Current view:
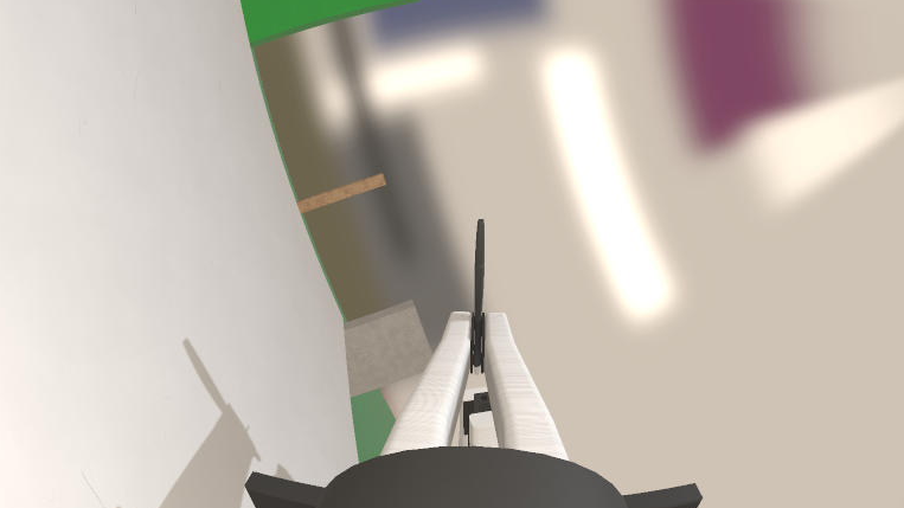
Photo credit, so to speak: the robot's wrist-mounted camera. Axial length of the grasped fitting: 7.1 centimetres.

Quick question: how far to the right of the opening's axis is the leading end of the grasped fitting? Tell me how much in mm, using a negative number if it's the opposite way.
-3.2

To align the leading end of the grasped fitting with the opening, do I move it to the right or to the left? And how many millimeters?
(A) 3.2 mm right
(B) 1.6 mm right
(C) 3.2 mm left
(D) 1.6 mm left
A

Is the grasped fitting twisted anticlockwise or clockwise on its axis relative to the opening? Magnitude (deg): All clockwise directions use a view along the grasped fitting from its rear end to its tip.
Unclear from this view: somewhere between 40° clockwise and 15° anticlockwise. I'd look again from closer, or from another side.

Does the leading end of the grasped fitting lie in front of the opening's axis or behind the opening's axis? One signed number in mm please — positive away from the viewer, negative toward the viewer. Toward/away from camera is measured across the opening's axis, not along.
-0.3

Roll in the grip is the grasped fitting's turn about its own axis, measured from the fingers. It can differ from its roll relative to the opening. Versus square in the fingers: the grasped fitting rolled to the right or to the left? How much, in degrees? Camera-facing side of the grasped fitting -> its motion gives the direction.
Unclear from this view: probably between 22° left and 33° right. I'd look again from closer, or from another side.
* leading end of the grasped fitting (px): (476, 373)
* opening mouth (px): (483, 397)
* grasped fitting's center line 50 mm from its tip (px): (479, 271)
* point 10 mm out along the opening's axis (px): (483, 380)
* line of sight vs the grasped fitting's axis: 55°
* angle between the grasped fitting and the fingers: 90°

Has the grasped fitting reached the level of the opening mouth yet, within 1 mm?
no
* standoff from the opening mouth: 14.0 mm
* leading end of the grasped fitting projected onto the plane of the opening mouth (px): (476, 397)
